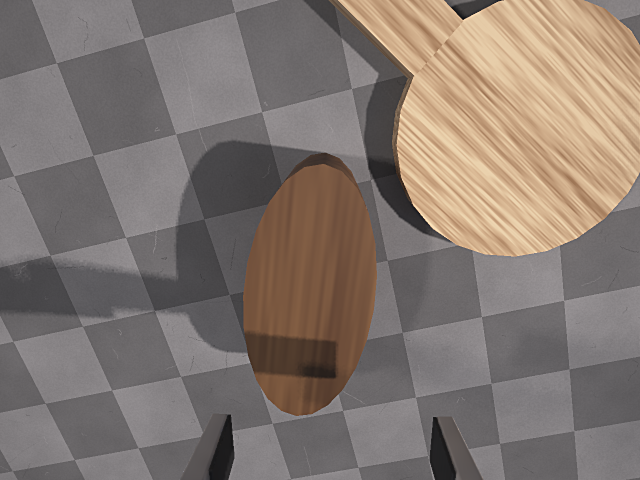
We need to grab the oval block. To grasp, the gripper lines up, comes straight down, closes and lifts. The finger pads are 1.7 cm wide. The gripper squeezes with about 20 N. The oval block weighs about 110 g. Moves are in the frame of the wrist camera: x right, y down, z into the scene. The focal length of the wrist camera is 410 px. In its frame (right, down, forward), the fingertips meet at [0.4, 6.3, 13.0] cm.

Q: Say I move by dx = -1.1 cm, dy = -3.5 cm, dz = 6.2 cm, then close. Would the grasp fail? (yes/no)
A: no
